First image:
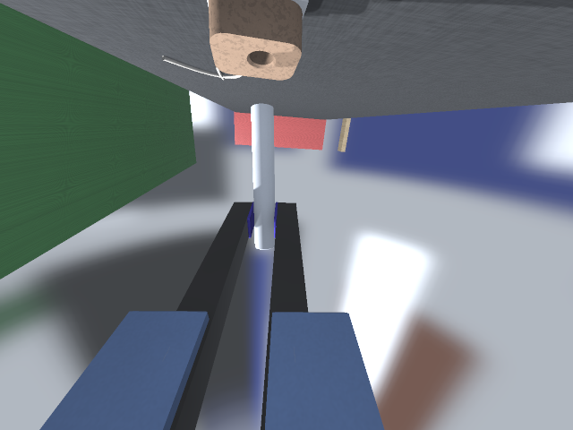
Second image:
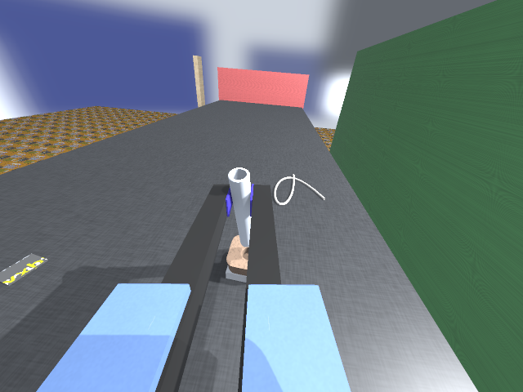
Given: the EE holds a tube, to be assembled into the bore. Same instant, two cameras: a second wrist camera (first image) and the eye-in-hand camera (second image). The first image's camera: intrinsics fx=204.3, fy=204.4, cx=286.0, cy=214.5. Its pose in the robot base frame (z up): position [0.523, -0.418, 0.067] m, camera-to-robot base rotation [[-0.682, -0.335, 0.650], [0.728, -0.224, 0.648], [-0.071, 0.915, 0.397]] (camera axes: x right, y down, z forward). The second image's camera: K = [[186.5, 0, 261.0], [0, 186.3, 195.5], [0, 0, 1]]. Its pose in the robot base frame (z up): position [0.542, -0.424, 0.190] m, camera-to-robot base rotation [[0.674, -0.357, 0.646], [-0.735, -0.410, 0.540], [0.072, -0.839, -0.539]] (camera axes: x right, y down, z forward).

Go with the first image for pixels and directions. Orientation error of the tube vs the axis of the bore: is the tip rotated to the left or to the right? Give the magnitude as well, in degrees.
1 degree left
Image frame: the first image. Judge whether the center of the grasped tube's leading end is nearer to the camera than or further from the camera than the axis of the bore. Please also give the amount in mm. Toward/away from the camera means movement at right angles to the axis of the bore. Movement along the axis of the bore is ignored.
0.6 mm further
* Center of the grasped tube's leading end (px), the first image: [262, 108]
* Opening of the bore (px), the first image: [261, 60]
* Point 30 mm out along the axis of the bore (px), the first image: [261, 116]
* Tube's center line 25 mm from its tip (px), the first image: [263, 152]
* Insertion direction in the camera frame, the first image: [0.02, -0.99, -0.13]
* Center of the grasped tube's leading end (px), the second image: [247, 240]
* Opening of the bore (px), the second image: [248, 252]
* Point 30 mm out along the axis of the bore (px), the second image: [247, 238]
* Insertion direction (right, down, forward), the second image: [-0.02, 0.66, 0.75]
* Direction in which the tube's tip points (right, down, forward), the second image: [0.00, 0.66, 0.75]
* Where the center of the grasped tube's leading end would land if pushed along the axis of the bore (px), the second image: [248, 252]
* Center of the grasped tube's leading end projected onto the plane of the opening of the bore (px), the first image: [262, 61]
